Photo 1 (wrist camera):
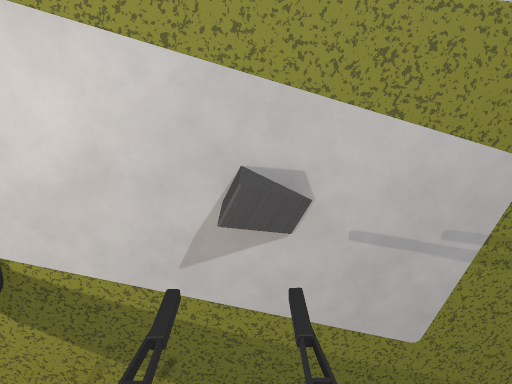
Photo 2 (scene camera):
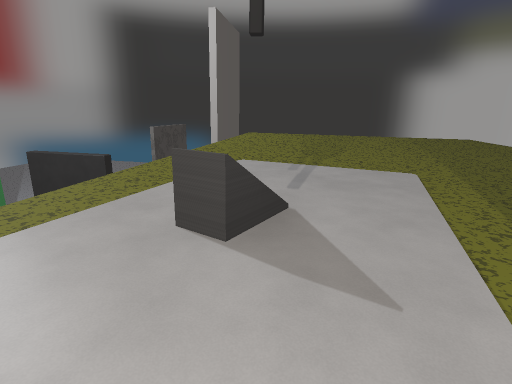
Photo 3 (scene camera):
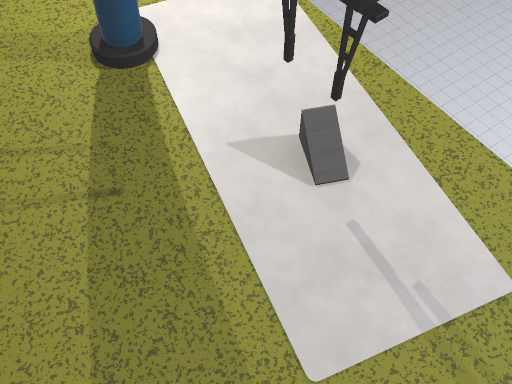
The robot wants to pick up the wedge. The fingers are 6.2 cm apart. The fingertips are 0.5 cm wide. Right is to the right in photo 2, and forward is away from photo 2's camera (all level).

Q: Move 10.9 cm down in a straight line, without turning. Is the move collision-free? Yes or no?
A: No
